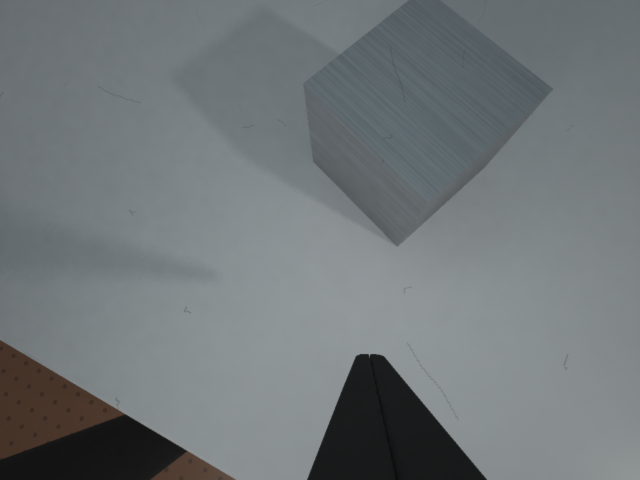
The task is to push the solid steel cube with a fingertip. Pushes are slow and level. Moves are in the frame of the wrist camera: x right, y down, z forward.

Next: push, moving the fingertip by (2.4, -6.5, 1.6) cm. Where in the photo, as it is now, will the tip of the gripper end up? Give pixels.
(434, 149)

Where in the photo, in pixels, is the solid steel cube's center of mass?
(409, 132)

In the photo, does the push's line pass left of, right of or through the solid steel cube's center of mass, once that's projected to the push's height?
Right of it

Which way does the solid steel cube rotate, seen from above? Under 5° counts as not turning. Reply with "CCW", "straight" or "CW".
CCW
